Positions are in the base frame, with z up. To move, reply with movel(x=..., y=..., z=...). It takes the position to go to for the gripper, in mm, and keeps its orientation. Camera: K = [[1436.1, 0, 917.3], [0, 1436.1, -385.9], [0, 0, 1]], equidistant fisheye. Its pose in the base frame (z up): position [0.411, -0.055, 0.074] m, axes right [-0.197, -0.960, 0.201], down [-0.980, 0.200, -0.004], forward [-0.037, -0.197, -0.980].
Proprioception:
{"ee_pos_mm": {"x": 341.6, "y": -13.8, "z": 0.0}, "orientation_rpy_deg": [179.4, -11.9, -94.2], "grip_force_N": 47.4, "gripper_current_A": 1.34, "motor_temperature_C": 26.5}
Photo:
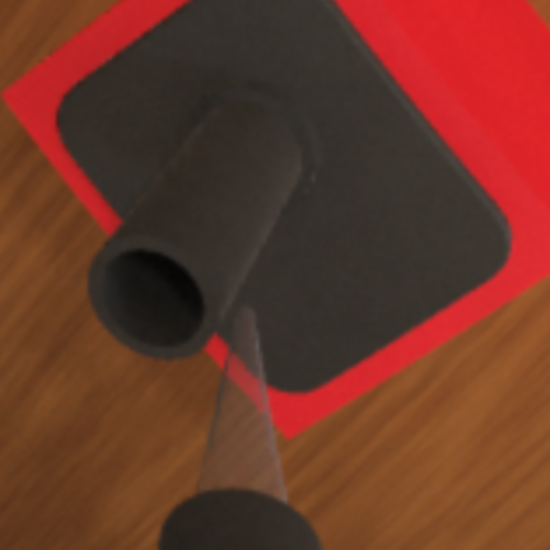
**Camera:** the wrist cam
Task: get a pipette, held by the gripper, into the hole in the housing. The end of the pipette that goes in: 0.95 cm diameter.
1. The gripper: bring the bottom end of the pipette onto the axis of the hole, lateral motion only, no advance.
movel(x=344.7, y=-3.0, z=0.0)

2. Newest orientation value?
[179.4, -11.9, -94.2]

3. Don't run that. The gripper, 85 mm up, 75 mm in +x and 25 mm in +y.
movel(x=416.6, y=11.2, z=85.0)
